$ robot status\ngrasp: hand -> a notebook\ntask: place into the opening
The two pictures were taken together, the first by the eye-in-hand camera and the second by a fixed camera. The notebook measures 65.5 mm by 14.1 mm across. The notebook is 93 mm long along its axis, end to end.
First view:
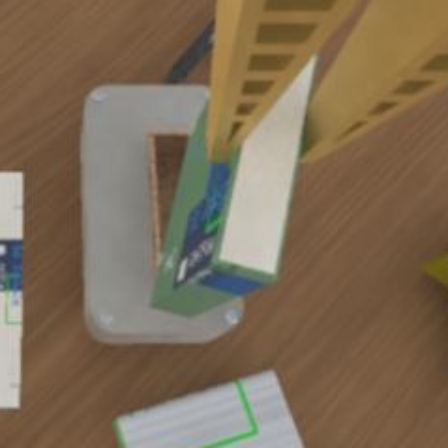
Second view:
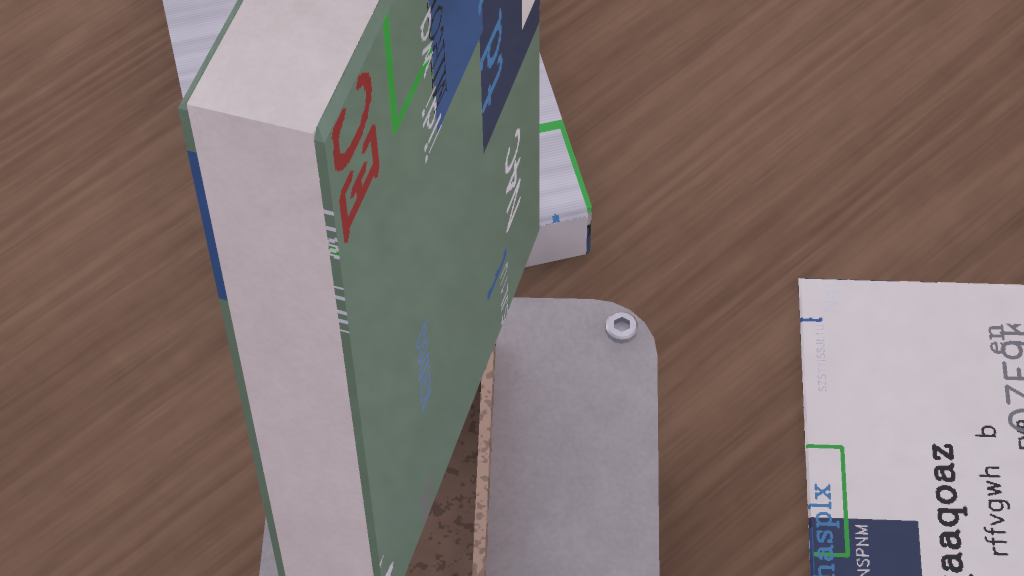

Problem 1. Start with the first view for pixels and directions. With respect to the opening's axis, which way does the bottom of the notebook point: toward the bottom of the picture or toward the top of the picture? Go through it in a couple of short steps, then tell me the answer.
Bottom at (190, 221)
50 mm back along its center line: (225, 182)
If it were straight, that would be at (224, 171)
The difference has a component of 11.0 px toward the bottom of the picture
At about 3.33 px/mm, that's 11.0 / 3.33 = 3.3 mm
Its tail end leans asin(3.3 / 50) = 4° that way, so its bottom points toward the top of the picture
So: up
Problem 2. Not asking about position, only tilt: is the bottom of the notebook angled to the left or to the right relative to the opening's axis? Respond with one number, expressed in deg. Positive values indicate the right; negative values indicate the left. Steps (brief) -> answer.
Bottom at (190, 221)
50 mm back along its center line: (225, 182)
If it were straight, that would be at (224, 171)
The difference has a component of 0.5 px to the right
At about 3.52 px/mm, that's 0.5 / 3.52 = 0.1 mm
Its tail end leans asin(0.1 / 50) = 0° that way
So: 0
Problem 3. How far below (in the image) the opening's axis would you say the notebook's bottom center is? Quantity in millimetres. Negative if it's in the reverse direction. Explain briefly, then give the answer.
Bottom at (190, 221), opening at (177, 214)
Gap along the axis ≈ 21.2 mm
Pushed straight in, it lands at (179, 237)
Its miss has a component of 22.4 px toward the bottom of the picture
Scale that way ≈ 2.55 px/mm
Offset = 22.4 / 2.55 = 8.8 mm
So: +8.8
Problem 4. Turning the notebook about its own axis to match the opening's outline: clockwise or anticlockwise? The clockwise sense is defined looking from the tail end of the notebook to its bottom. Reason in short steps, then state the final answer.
Across its bottom, its midline runs from (172, 216) to (207, 225)
Matched to the opening, that would run from (172, 221) to (207, 221)
So it's rolled about 16° clockwise
So: anticlockwise
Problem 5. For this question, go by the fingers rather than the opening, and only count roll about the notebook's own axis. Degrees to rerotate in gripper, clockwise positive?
-16°
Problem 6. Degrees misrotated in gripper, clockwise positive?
+16°
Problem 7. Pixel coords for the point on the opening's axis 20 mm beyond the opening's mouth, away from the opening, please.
(188, 198)
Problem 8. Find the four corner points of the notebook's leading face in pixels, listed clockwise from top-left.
(192, 132), (225, 141), (187, 316), (151, 306)
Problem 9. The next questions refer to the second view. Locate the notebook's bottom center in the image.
(419, 402)
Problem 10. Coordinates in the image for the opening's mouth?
(421, 530)
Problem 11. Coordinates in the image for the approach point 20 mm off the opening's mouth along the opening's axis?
(414, 463)
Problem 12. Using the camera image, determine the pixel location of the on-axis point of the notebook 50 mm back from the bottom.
(398, 163)
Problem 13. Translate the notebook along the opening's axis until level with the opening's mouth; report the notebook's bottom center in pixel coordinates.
(426, 475)
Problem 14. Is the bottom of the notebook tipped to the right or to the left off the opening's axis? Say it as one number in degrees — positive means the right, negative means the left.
0
